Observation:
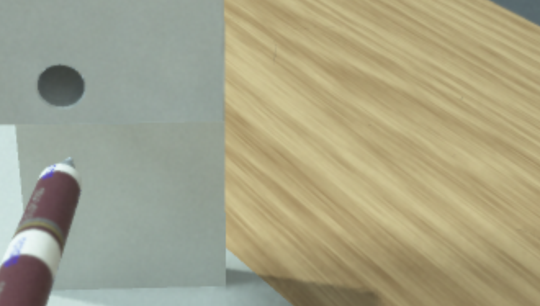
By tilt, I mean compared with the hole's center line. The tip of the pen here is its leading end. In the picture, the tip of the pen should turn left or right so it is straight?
left
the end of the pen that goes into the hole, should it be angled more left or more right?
left
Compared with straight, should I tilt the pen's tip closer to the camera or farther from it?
Closer to the camera.
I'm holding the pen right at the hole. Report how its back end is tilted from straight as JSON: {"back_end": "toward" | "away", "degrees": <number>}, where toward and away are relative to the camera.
{"back_end": "toward", "degrees": 15.1}
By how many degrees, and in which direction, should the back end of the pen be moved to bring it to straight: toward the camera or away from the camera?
15.1°, away from the camera
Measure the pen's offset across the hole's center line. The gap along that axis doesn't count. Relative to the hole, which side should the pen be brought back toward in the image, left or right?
Left
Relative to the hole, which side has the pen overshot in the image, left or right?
Right
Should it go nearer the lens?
Yes
